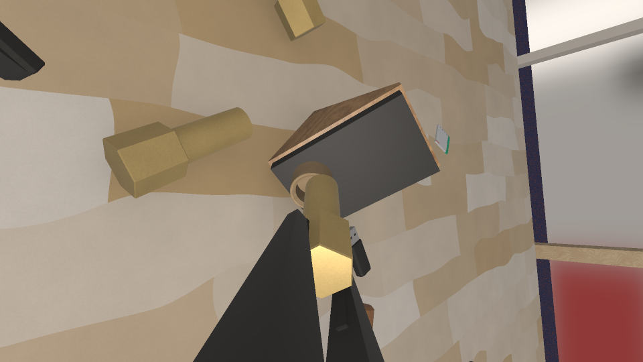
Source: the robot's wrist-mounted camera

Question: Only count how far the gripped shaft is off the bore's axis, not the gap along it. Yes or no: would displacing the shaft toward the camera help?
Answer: No
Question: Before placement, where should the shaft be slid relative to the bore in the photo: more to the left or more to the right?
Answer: It should be slid more to the left.
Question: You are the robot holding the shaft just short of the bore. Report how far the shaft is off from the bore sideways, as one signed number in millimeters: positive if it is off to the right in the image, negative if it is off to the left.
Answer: +5.9 mm
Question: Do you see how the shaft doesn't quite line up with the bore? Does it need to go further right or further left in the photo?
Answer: It needs to go further left.
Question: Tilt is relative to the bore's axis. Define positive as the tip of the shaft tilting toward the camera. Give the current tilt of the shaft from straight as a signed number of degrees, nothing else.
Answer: -3
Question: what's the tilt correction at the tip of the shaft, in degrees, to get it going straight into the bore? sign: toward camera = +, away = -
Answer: +3°
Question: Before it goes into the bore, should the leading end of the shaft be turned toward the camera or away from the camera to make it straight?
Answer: toward
